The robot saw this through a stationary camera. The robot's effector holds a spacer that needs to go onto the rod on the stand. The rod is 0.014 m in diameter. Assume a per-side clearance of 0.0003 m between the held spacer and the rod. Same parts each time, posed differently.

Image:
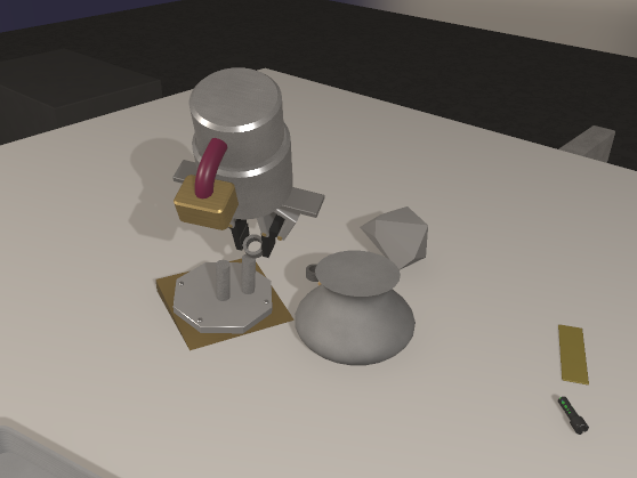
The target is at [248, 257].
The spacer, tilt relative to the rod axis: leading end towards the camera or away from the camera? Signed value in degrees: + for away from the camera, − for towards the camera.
+31

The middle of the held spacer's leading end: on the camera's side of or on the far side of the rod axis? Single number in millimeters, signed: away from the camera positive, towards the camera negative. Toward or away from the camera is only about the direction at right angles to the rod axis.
-2
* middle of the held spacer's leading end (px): [255, 248]
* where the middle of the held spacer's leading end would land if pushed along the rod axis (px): [255, 259]
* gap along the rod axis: 14 mm

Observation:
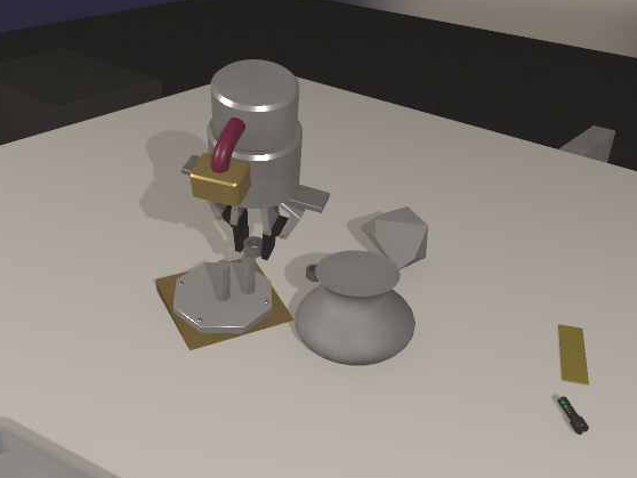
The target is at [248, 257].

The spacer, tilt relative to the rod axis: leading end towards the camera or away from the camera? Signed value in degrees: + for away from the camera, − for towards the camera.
0

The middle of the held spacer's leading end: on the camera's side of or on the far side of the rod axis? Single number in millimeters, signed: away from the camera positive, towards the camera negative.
+1
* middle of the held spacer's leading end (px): [254, 251]
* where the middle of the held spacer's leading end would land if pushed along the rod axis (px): [254, 257]
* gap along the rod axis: 8 mm

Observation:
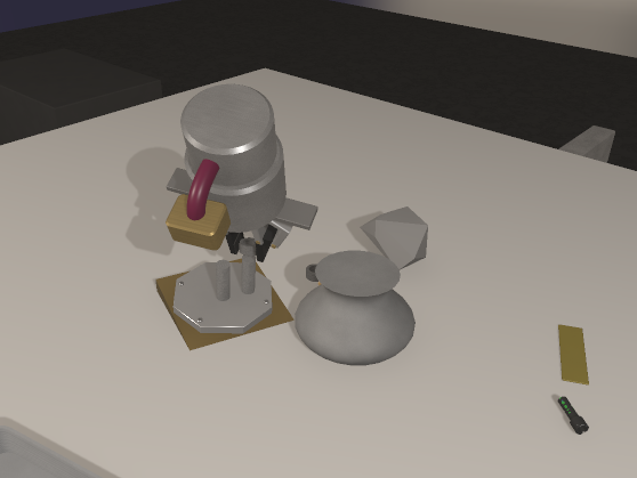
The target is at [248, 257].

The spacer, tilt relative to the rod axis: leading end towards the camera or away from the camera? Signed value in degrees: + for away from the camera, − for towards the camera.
-13

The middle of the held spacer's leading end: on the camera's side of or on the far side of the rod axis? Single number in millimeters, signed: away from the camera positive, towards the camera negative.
-3
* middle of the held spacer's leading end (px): [250, 251]
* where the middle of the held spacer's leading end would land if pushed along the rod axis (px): [249, 259]
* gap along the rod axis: 11 mm

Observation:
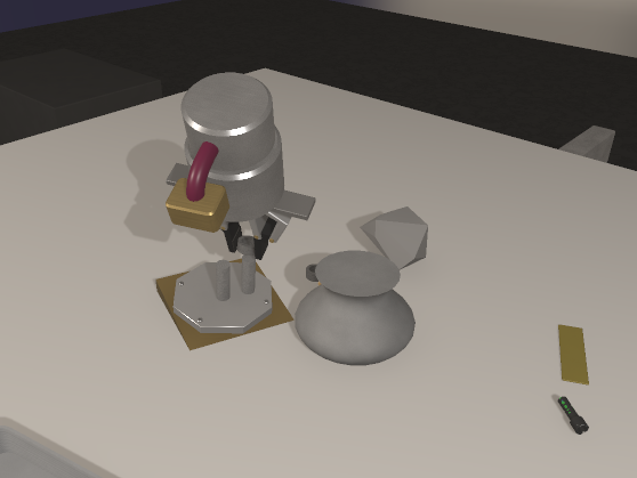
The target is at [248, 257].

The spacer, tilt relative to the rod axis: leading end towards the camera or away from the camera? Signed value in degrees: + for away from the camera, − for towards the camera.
-7

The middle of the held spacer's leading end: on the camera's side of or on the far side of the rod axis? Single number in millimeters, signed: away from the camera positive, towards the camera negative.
+2
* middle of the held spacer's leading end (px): [247, 249]
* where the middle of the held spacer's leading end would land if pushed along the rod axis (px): [247, 256]
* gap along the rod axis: 9 mm

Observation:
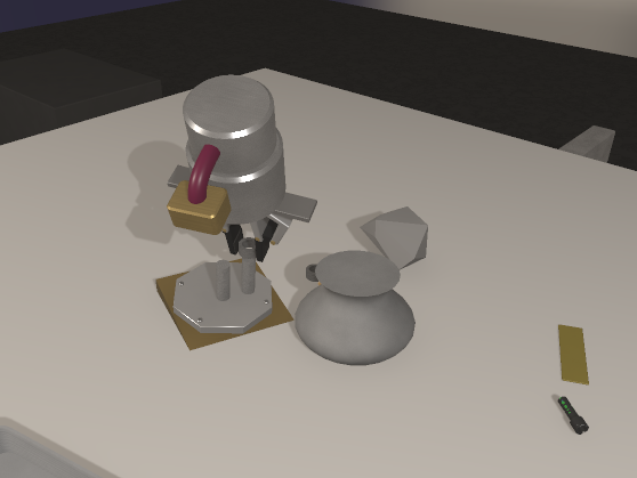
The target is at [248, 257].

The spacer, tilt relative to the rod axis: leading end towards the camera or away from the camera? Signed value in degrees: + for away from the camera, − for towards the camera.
0

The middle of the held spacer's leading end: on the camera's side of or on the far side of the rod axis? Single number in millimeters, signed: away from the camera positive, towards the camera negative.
0
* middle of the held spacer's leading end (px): [249, 252]
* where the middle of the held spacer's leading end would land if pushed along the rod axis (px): [248, 257]
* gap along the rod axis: 7 mm

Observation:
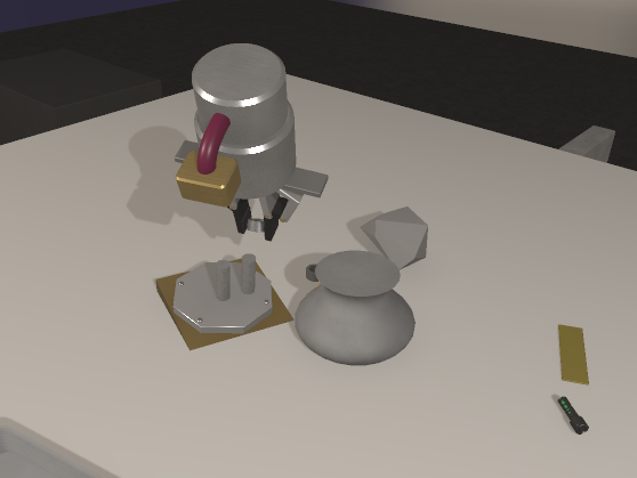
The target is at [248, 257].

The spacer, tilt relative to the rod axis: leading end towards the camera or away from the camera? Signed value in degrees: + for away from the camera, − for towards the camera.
-28

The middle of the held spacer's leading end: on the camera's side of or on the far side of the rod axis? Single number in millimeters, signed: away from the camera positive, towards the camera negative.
+1
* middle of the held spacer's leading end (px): [257, 230]
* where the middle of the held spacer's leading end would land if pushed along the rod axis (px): [256, 257]
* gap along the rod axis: 34 mm

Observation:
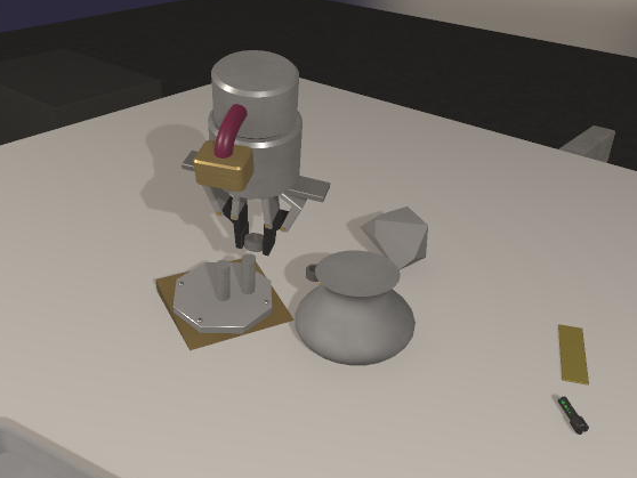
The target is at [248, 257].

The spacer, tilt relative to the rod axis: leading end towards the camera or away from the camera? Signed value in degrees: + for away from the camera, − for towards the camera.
-10

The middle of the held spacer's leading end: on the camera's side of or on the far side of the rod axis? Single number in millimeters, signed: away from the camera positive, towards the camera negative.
+3
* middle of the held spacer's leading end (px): [254, 247]
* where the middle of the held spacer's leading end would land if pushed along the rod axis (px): [254, 256]
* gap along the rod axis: 12 mm

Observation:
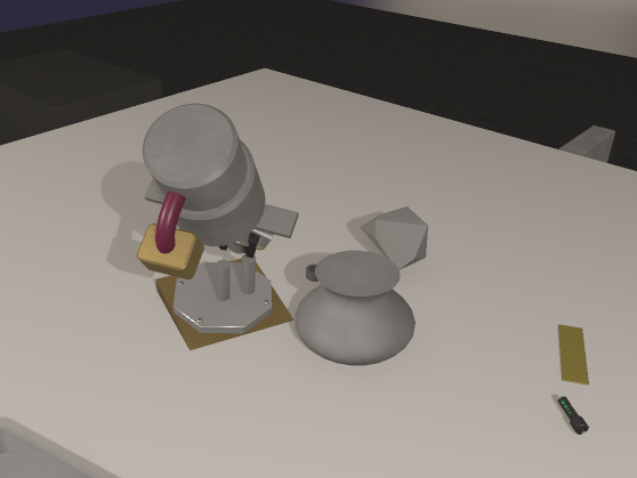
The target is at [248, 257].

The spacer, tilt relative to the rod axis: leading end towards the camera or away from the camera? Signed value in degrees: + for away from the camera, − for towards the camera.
+3

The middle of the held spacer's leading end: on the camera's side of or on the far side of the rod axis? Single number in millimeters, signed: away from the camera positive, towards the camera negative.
-4
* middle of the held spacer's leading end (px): [238, 246]
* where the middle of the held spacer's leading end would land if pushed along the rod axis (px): [237, 260]
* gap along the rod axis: 17 mm
